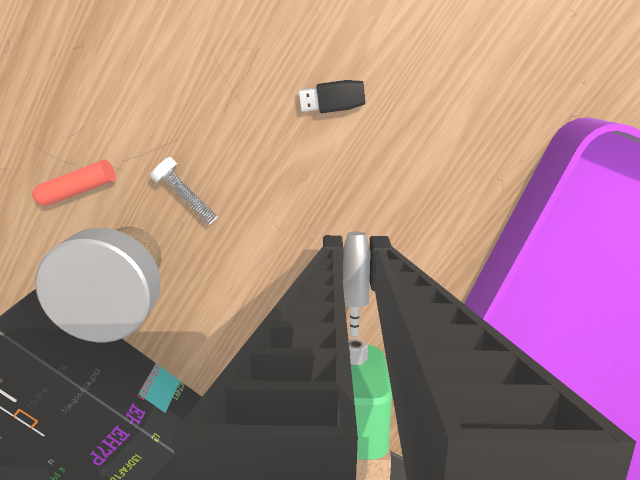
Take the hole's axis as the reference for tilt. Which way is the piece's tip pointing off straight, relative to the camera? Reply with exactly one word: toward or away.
toward
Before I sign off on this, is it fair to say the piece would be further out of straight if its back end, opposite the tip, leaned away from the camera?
Yes
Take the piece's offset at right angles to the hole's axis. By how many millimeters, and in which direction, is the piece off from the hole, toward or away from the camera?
8.4 mm toward the camera
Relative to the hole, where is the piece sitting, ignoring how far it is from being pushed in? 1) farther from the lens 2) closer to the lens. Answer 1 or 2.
2
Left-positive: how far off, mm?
0.8 mm
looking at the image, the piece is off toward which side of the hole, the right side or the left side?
the left side
